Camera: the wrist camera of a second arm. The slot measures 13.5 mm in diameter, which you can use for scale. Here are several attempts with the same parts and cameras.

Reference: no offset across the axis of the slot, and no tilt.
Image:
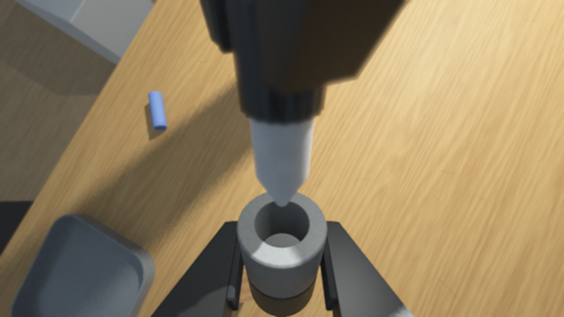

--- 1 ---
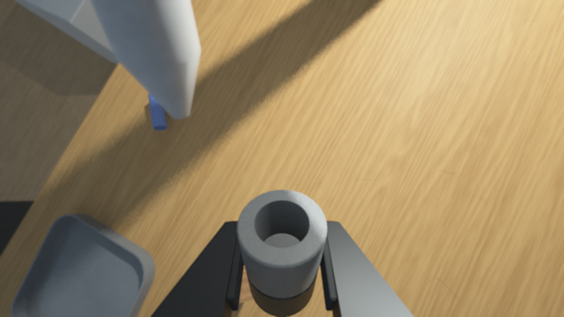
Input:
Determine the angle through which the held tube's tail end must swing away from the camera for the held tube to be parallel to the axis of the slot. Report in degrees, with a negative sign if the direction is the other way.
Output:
0.0

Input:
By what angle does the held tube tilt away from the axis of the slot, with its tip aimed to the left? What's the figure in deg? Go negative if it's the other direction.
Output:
0.0

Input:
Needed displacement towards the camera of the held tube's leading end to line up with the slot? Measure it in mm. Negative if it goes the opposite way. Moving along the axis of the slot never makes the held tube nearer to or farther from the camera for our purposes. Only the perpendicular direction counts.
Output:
4.2
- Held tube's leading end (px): (181, 115)
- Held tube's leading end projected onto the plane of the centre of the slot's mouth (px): (215, 221)
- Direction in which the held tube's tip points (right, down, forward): [0.00, 0.77, 0.63]

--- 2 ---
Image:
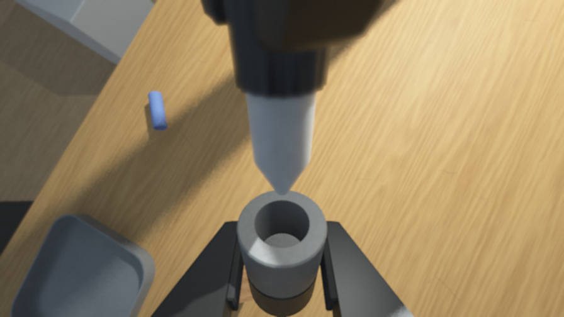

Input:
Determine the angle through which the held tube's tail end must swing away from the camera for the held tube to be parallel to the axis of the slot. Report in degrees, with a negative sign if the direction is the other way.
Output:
0.1

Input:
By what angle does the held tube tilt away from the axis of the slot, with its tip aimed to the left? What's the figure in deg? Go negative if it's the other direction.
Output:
-0.4

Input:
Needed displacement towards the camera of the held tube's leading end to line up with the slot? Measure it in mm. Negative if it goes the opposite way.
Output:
0.0
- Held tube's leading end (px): (282, 190)
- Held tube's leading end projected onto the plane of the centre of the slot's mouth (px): (282, 221)
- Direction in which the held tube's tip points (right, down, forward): [0.01, 0.77, 0.64]

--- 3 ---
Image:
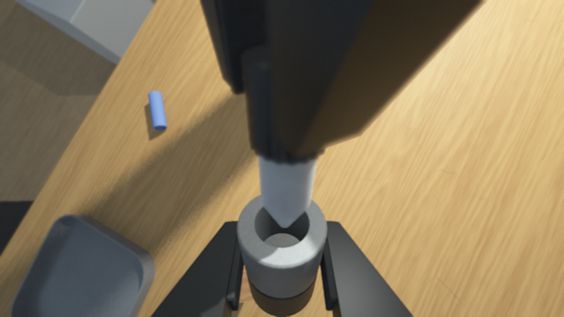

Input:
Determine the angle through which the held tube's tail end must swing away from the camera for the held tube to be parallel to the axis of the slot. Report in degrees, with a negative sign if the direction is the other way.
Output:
-0.2

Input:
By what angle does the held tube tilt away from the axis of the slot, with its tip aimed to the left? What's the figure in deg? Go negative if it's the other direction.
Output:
1.1

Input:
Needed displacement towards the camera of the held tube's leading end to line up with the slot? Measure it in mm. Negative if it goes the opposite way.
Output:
-1.5
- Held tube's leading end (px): (284, 222)
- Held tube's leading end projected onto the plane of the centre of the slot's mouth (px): (284, 227)
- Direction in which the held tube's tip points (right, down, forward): [-0.02, 0.78, 0.63]

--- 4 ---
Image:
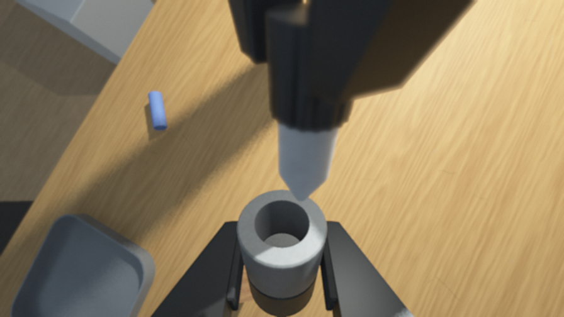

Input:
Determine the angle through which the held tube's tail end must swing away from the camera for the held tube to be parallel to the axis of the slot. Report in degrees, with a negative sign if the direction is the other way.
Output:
4.1

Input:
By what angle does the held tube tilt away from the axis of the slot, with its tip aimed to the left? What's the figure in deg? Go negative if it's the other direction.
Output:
0.4

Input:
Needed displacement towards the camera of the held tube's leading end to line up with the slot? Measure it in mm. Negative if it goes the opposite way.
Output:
2.8
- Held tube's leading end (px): (300, 196)
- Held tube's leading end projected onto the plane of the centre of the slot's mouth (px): (299, 213)
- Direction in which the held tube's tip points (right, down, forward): [0.00, 0.73, 0.69]

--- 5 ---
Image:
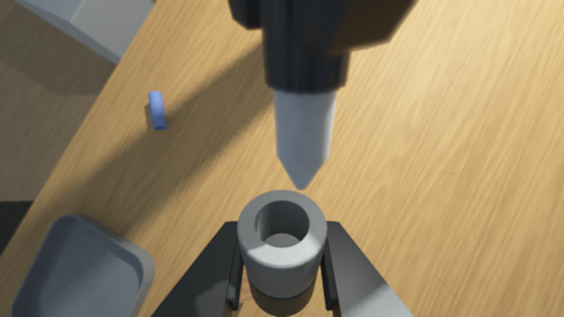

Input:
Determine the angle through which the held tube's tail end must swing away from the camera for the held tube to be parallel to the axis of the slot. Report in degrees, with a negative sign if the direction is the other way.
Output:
-2.6

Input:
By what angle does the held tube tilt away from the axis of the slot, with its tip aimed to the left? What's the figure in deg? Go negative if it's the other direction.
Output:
-1.4

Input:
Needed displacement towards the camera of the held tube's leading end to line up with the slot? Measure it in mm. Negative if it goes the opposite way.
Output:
2.7
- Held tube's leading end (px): (300, 186)
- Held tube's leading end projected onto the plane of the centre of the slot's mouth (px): (298, 213)
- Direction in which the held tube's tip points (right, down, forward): [0.02, 0.80, 0.60]

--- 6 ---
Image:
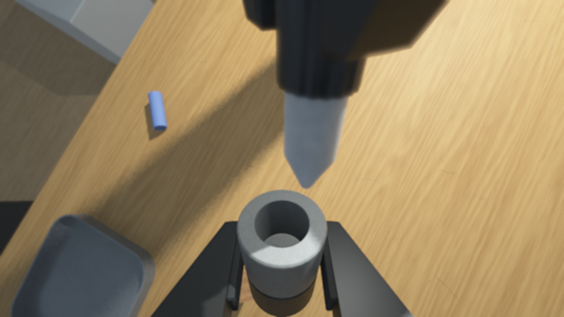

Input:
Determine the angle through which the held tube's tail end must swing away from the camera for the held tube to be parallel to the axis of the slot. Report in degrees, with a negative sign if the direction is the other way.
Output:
0.7

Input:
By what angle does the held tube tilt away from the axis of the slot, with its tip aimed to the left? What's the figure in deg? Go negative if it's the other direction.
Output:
0.5

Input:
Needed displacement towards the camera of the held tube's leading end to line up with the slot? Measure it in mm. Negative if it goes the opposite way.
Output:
3.4
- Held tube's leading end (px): (306, 184)
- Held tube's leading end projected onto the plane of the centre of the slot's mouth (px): (303, 211)
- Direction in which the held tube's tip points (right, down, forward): [-0.01, 0.77, 0.64]

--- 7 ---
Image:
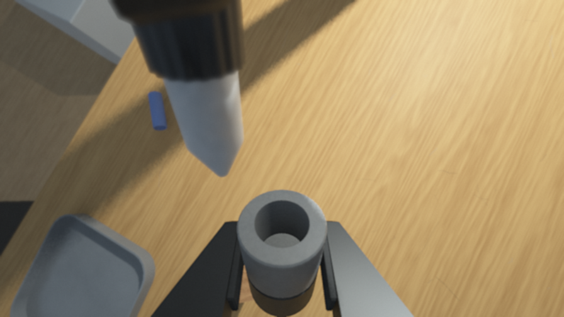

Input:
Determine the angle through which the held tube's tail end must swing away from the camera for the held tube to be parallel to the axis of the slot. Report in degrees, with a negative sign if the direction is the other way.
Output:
5.8

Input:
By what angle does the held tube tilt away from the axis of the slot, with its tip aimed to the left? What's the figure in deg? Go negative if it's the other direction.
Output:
1.6

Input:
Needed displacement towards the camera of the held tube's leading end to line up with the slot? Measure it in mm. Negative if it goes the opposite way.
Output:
5.2
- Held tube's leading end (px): (222, 172)
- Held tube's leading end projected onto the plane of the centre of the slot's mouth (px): (231, 212)
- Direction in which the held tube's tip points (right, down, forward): [-0.05, 0.71, 0.70]
